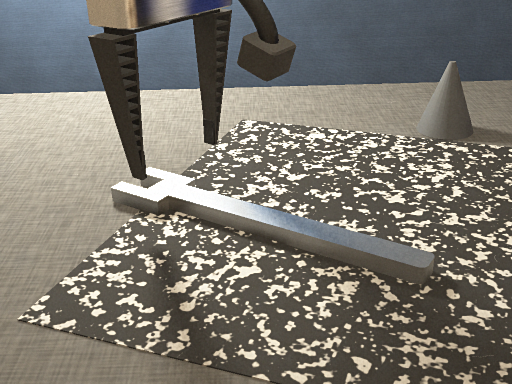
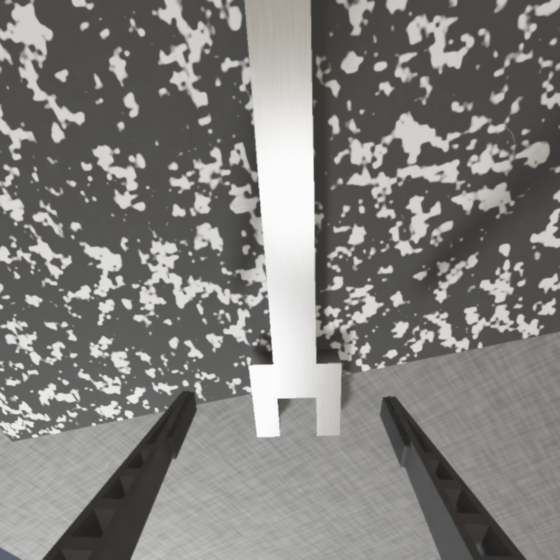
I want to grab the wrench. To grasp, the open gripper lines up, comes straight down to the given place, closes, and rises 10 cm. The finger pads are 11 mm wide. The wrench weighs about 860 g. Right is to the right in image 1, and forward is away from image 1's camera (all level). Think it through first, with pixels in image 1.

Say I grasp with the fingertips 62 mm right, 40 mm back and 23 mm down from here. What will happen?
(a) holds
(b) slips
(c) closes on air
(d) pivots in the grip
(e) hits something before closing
Open fingertips: (215, 223) and (276, 184)
Their height above the table: 19 mm
Way in: clear.
Between the pads: nothing. They close 5 mm short of it.
Answer: c
